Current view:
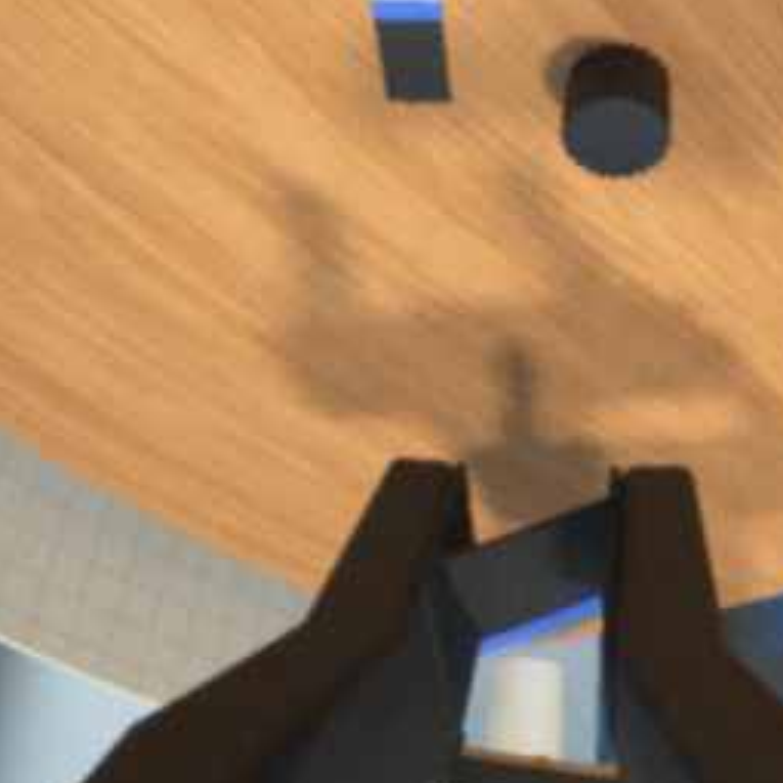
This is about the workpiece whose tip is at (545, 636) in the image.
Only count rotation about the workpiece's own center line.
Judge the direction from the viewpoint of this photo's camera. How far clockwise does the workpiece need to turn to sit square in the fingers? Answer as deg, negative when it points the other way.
+27
